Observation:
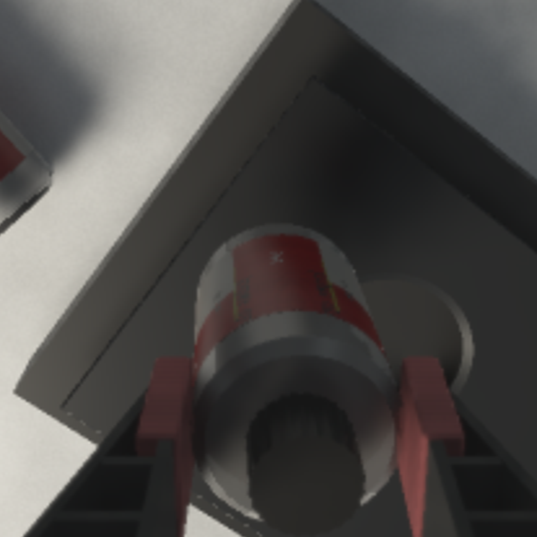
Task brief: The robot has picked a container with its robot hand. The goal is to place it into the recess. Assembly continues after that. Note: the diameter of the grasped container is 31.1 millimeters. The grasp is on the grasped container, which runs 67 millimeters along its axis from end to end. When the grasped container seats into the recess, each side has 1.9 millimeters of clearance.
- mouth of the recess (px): [384, 355]
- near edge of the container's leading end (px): [267, 231]
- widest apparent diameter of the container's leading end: 140 px
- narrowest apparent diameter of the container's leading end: 129 px
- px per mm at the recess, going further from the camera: 4.1
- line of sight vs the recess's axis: 26°
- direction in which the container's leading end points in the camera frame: [-0.06, -0.40, 0.92]
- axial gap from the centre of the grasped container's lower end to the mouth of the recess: 20.0 mm
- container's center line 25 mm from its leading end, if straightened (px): [278, 352]
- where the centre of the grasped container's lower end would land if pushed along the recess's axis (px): [277, 262]
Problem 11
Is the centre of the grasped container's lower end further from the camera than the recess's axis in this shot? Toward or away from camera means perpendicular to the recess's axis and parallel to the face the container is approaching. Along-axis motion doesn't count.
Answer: no
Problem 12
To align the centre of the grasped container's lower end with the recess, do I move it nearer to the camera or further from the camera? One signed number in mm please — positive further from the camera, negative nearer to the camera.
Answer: +24.8
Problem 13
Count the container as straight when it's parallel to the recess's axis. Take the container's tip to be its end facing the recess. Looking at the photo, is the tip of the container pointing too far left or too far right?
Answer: It's pointing too far left.
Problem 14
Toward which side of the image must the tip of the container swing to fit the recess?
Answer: Right
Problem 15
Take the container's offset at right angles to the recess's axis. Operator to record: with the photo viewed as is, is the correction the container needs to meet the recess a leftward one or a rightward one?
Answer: Rightward
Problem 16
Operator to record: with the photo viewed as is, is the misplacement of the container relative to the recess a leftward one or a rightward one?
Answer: Leftward
